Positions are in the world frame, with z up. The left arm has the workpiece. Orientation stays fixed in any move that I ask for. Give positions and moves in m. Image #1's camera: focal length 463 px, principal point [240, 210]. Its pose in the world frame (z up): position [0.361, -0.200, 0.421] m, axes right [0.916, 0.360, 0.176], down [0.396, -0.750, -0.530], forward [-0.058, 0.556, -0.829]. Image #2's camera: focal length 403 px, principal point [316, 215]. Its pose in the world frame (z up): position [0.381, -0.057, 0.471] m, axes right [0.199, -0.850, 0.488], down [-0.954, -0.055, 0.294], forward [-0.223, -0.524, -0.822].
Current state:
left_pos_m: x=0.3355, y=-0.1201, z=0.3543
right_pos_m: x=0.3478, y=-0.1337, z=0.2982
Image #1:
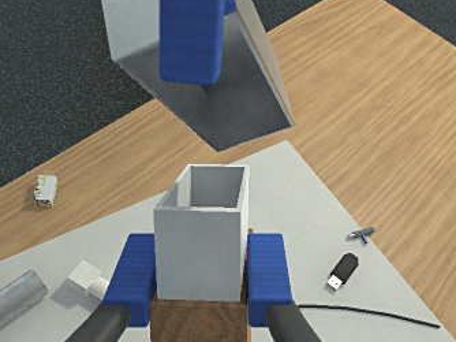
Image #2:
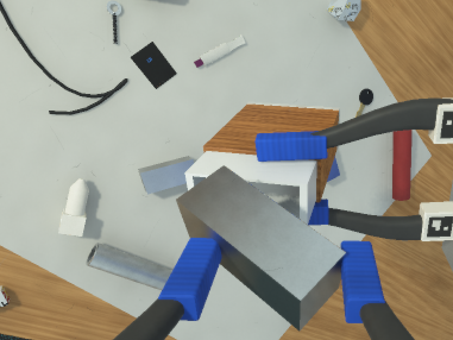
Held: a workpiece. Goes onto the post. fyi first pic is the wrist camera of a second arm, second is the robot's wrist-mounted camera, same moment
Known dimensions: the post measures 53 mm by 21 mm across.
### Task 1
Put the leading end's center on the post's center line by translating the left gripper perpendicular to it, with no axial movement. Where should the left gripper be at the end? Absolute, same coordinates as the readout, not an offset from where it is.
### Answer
x=0.3270, y=-0.1052, z=0.3396
